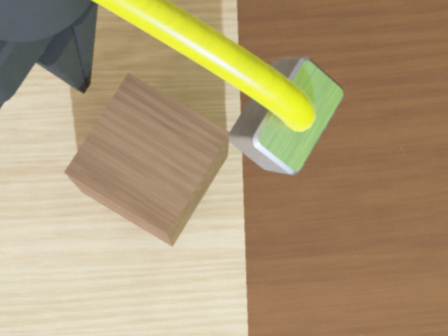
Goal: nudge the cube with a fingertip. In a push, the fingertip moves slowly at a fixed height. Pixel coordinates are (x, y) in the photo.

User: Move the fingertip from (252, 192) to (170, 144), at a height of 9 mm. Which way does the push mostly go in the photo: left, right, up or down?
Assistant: left

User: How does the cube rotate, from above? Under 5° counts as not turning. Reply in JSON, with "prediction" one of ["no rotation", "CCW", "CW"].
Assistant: {"prediction": "CCW"}
